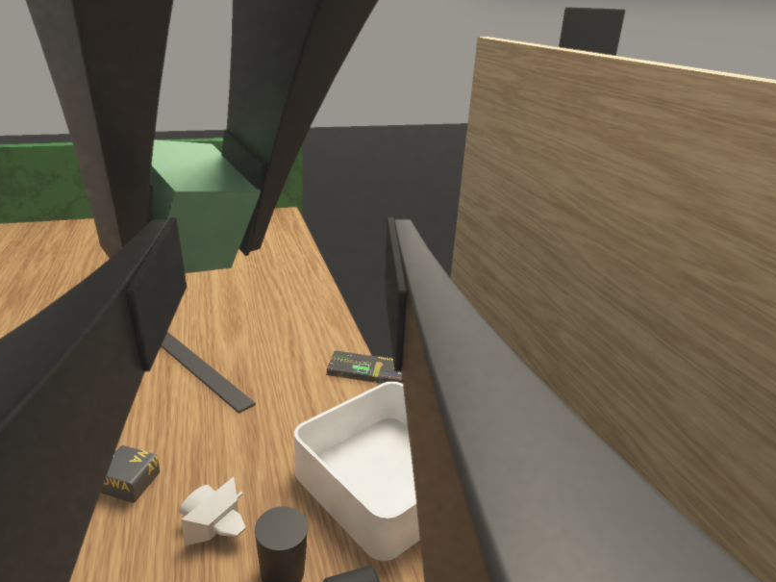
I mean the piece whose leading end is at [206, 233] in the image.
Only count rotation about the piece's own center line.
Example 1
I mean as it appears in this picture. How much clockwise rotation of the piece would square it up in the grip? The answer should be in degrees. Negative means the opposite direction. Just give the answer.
-13

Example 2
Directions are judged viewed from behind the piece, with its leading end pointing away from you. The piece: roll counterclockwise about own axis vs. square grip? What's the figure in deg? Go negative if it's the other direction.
+13

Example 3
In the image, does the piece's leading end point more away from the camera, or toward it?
Toward
